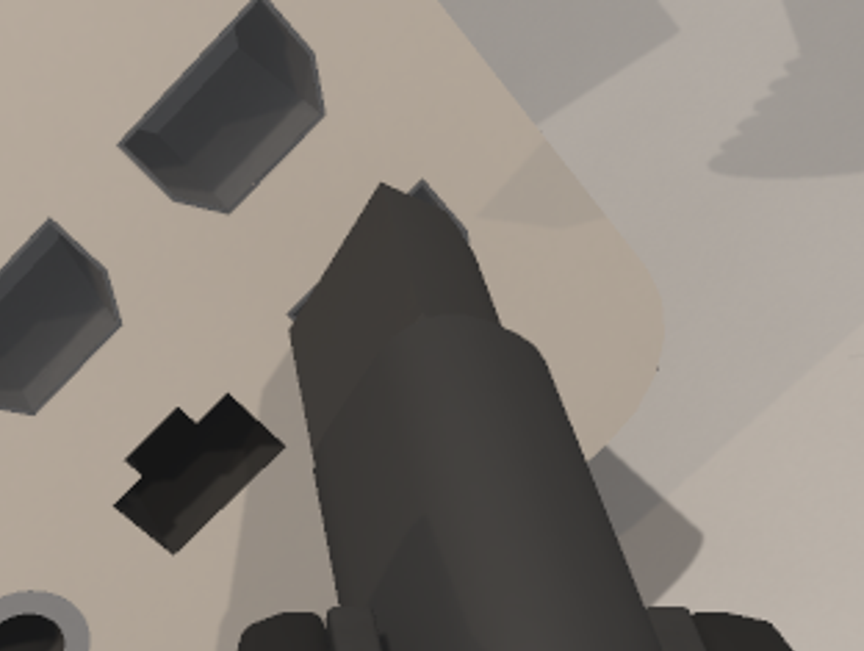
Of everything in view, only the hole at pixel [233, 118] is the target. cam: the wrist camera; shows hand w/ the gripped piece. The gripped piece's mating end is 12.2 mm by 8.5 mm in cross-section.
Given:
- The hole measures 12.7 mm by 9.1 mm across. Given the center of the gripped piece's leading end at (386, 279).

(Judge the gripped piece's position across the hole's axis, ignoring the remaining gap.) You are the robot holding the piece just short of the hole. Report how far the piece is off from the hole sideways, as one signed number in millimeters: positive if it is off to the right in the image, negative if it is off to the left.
+8.8 mm
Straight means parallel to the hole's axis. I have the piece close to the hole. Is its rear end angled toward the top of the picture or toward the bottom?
Bottom
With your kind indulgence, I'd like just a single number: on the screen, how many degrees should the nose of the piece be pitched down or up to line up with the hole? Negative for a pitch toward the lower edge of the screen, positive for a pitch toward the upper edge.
-7°
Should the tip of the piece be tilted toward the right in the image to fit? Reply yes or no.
no
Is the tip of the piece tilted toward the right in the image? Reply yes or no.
yes
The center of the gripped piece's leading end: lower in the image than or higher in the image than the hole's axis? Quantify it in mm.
9.2 mm lower
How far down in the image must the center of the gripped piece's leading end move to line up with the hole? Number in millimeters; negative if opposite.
-9.2
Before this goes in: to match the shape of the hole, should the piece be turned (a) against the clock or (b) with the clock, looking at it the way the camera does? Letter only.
b
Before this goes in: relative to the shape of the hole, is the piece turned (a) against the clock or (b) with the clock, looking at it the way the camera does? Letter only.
a
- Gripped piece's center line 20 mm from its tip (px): (434, 447)
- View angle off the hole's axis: 26°
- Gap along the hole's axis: 8.2 mm
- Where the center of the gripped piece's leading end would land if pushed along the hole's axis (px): (341, 237)
